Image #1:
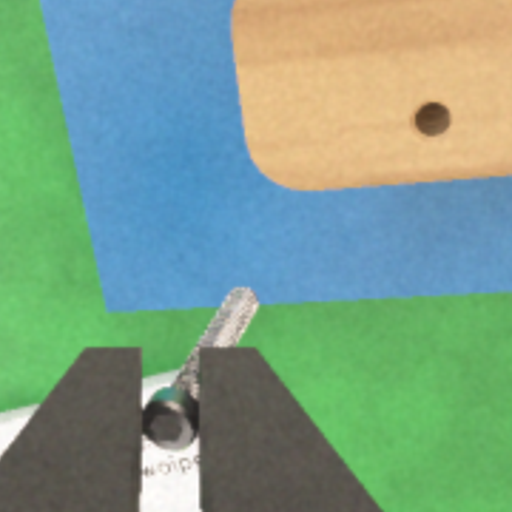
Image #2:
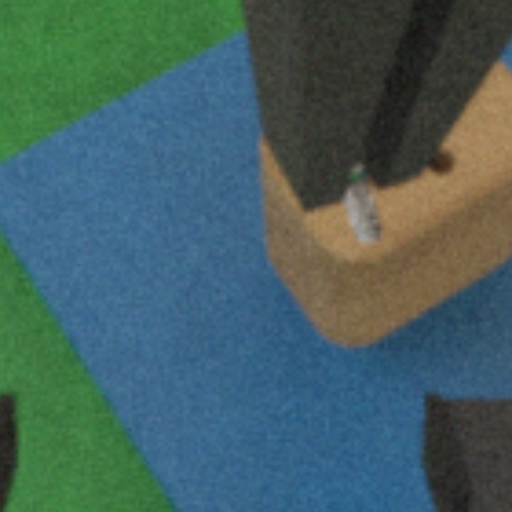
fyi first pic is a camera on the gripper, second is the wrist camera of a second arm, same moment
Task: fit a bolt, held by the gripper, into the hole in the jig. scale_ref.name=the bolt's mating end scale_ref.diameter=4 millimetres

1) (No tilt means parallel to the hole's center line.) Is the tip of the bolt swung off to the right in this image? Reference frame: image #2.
Yes.
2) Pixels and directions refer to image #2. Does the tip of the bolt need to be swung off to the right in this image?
No.
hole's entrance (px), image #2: (441, 159)
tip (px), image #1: (243, 299)
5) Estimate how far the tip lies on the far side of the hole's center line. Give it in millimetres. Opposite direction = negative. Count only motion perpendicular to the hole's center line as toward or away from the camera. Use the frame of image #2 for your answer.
-26.1
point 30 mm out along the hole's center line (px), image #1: (447, 212)
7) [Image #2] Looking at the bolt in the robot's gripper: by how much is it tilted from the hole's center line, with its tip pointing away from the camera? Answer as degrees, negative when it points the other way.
4.3
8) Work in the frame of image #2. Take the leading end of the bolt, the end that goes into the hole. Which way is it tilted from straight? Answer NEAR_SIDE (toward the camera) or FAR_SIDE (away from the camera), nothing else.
FAR_SIDE
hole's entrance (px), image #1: (433, 121)
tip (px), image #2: (369, 232)
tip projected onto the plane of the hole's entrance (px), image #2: (364, 292)
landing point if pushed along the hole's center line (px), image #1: (262, 223)
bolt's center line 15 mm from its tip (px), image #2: (357, 192)
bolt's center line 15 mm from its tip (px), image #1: (207, 360)
